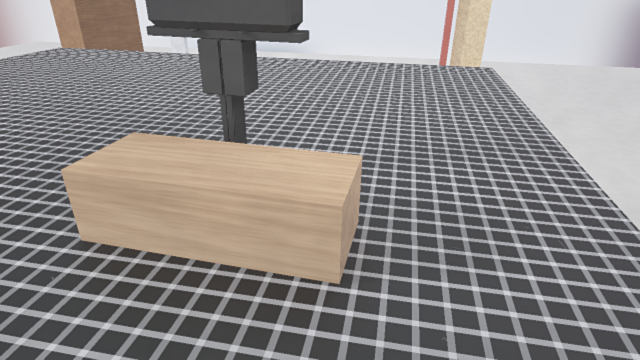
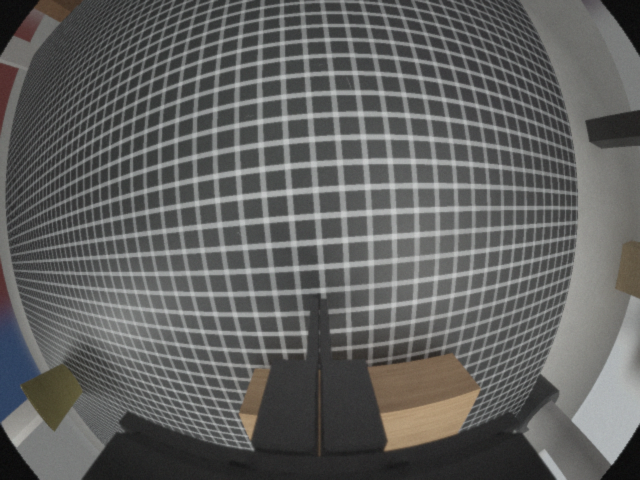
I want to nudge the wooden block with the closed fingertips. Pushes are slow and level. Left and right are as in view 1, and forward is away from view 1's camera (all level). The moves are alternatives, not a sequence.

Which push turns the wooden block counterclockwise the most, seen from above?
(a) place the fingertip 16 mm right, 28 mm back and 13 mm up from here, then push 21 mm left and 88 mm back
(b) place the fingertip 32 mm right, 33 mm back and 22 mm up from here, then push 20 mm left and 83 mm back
(a)
